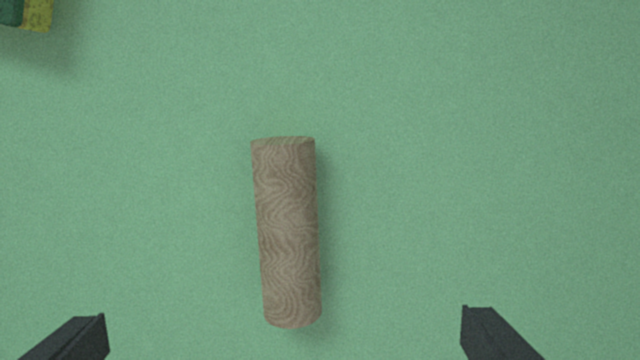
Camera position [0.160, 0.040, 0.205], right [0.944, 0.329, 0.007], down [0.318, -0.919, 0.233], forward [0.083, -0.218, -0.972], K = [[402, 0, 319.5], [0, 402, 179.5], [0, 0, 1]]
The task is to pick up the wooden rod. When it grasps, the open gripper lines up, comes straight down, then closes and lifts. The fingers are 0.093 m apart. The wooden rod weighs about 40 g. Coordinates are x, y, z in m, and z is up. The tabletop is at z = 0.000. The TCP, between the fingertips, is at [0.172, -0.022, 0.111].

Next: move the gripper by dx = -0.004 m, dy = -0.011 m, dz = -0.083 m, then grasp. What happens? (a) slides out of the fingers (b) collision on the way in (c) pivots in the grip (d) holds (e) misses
a
